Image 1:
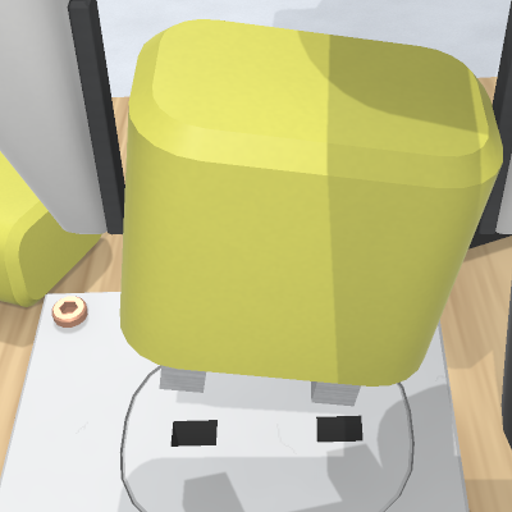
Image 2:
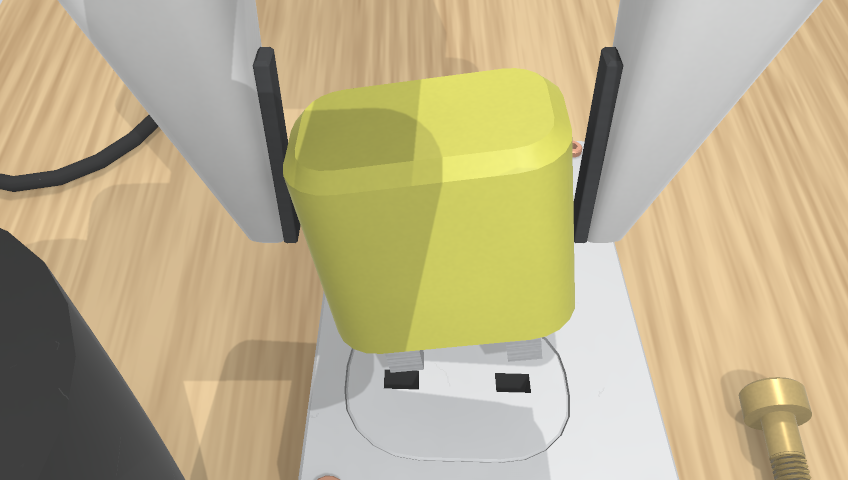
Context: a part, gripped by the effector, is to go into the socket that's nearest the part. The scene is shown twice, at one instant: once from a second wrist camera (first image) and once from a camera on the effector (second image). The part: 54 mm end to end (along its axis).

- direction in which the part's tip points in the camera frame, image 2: [0.15, 0.73, 0.67]
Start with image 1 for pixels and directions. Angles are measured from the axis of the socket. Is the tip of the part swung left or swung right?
It's swung left.
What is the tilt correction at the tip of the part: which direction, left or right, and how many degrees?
Right, 11°
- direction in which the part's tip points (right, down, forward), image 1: [-0.15, 0.71, 0.69]
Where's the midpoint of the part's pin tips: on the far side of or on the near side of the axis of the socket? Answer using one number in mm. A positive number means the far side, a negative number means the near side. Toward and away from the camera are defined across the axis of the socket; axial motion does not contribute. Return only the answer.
1.4
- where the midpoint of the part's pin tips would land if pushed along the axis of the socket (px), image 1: (261, 423)
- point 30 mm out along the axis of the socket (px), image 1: (251, 297)
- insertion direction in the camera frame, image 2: [-0.05, 0.73, 0.68]
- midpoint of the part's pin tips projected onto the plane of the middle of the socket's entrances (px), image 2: (461, 386)
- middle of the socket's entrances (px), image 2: (457, 381)
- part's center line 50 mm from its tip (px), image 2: (426, 142)
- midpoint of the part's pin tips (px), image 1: (257, 388)
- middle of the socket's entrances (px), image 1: (266, 430)
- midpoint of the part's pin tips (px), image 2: (465, 358)
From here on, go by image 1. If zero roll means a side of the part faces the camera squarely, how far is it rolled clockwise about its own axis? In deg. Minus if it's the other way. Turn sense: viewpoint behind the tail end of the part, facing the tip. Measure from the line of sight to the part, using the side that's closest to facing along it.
-9
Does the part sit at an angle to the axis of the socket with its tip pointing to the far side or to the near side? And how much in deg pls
far side, 1°
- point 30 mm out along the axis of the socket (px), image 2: (471, 274)
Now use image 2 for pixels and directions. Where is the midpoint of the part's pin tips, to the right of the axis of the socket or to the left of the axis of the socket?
right
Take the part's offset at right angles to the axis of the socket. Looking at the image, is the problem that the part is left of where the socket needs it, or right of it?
It's right of it.
